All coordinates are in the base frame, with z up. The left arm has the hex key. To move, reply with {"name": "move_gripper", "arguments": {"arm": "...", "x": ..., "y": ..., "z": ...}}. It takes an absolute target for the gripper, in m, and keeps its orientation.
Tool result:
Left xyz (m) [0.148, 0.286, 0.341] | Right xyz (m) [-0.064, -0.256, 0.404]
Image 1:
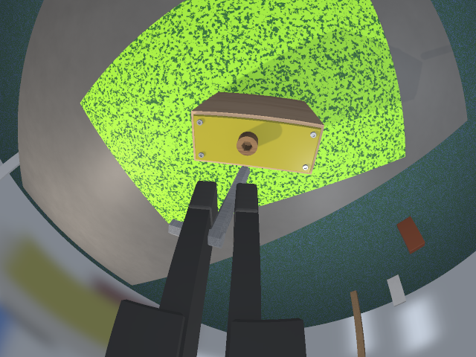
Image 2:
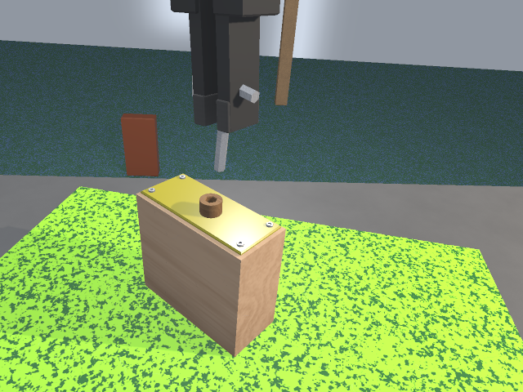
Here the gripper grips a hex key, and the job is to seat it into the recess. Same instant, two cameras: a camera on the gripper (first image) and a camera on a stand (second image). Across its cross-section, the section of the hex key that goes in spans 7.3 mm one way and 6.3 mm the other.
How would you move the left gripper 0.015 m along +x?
{"name": "move_gripper", "arguments": {"arm": "left", "x": 0.163, "y": 0.286, "z": 0.341}}
